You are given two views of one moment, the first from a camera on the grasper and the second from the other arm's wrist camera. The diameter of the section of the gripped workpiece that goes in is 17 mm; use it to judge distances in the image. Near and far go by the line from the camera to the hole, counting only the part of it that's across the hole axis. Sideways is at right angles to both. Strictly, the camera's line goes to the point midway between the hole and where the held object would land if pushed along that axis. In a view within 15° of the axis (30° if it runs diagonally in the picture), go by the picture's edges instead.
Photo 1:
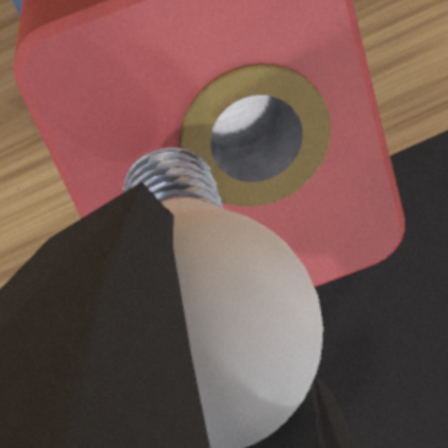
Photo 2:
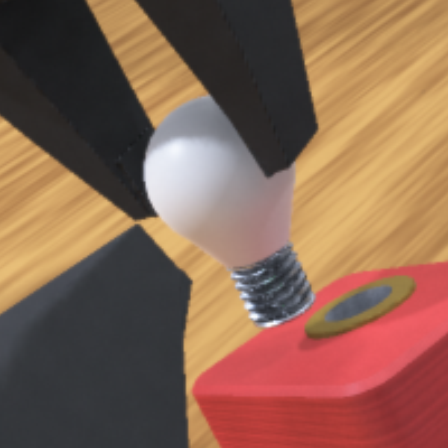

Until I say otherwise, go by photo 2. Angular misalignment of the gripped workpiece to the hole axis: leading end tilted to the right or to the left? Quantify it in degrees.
left, 1.5°
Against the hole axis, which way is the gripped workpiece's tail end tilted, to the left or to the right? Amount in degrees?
right, 1.5°
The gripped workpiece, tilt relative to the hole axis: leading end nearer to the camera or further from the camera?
further
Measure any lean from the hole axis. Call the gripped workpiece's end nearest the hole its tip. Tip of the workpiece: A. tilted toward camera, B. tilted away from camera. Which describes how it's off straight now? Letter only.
B
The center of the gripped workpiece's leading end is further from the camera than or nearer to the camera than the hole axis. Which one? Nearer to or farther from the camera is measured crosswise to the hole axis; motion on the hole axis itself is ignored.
nearer
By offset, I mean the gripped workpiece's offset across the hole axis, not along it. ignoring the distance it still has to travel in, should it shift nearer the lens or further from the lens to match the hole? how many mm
further from the lens, 8.6 mm
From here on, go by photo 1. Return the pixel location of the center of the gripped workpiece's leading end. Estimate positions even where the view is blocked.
[167, 183]
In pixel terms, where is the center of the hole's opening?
[256, 139]
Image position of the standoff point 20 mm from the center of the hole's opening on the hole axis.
[283, 186]
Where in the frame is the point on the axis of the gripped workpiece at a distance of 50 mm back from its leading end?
[215, 394]
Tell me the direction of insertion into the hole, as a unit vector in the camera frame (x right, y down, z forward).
[-0.15, -0.44, 0.88]
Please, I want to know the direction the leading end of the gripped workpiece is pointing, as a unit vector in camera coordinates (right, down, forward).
[-0.15, -0.54, 0.83]
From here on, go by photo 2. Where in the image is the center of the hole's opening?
[358, 303]
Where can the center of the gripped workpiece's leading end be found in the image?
[284, 311]
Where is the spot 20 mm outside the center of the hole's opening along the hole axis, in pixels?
[324, 232]
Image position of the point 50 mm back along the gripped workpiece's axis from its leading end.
[198, 122]
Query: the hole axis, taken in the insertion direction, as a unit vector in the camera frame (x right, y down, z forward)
[0.42, 0.87, 0.25]
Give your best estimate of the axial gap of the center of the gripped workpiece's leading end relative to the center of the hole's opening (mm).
8.5 mm
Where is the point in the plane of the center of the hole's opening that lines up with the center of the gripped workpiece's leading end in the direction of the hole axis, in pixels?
[299, 341]
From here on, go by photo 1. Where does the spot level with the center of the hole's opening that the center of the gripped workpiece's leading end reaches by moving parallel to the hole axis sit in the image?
[162, 163]
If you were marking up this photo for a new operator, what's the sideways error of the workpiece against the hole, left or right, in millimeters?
Left, 18.8 mm
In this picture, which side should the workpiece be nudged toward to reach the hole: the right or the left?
It should be nudged toward the right.
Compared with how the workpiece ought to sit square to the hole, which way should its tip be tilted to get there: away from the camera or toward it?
Away from the camera
